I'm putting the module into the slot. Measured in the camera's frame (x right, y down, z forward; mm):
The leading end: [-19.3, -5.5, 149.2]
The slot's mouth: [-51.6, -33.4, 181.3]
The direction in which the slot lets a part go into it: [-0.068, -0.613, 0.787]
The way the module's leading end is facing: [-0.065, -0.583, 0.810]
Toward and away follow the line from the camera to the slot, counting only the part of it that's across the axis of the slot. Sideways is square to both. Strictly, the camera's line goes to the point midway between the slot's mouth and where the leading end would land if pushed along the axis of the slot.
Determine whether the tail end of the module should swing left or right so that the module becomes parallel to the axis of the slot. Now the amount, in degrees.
Right, 1°
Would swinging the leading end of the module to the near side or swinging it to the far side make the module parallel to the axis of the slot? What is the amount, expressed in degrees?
Near side, 2°
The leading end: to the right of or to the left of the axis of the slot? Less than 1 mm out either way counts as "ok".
Right
